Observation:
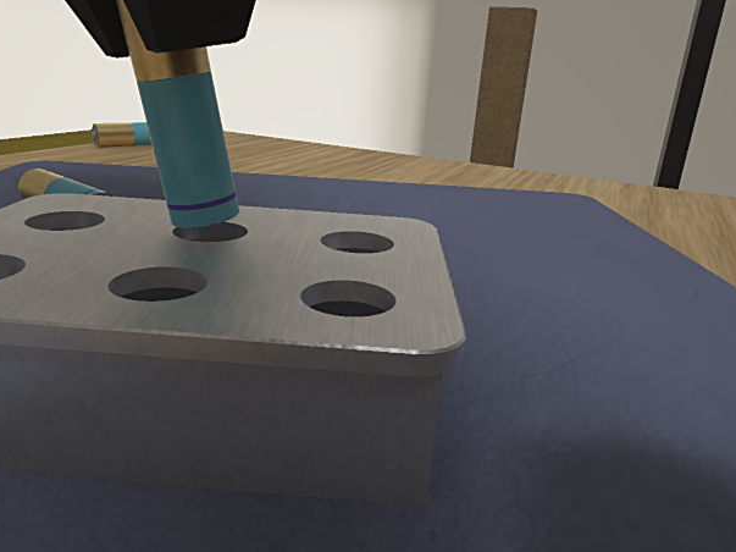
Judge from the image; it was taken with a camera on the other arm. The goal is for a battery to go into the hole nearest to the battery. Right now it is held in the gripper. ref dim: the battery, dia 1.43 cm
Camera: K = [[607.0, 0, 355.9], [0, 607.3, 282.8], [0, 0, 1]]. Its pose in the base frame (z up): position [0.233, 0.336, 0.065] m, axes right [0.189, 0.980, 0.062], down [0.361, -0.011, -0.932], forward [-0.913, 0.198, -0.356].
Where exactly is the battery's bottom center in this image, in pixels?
(206, 218)
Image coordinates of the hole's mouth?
(210, 230)
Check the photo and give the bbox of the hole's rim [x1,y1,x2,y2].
[172, 221, 247, 241]
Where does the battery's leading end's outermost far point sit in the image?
(206, 210)
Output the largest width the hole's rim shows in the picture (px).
76
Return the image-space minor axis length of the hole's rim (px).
21
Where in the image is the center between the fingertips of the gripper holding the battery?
(174, 50)
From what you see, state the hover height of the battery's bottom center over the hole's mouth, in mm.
2.4
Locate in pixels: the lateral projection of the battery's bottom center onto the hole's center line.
(210, 219)
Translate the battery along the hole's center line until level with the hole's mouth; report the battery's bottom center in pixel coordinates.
(206, 229)
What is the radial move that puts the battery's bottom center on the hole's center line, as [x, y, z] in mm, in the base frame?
[1.1, 0.9, 0.0]
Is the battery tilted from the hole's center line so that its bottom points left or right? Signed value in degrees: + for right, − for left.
11
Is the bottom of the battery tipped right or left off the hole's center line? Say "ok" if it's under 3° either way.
right
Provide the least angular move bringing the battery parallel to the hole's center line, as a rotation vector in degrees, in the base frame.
[-11, 0, 0]
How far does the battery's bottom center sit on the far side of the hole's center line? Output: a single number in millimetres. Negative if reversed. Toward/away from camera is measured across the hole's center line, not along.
1.2
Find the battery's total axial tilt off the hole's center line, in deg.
11
